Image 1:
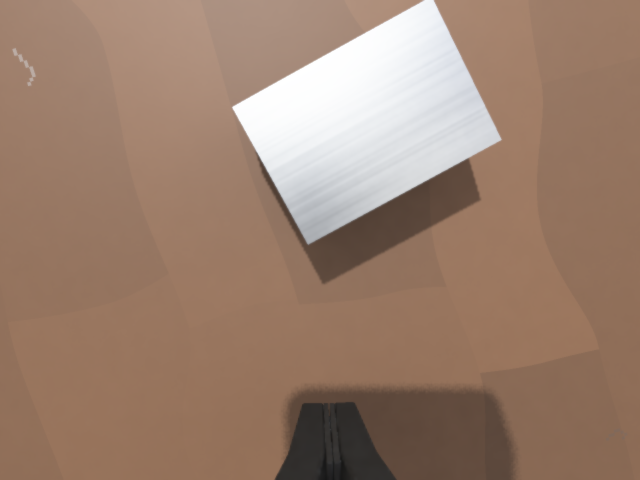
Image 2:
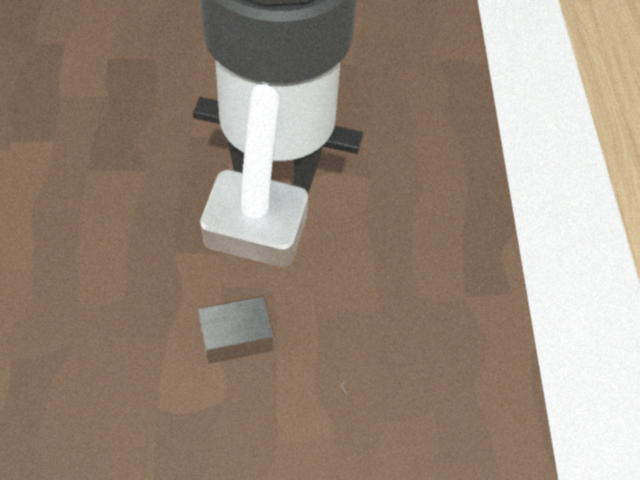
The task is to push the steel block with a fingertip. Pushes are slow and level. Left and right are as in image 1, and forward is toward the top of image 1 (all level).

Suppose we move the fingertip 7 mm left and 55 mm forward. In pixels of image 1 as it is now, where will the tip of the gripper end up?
(295, 190)

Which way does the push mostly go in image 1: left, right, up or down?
up

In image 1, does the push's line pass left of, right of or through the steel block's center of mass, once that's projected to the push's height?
Left of it

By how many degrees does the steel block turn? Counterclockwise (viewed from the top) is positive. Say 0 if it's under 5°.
-27

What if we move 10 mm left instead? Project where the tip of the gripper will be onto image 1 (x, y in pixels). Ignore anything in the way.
(283, 454)

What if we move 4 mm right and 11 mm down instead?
(344, 427)
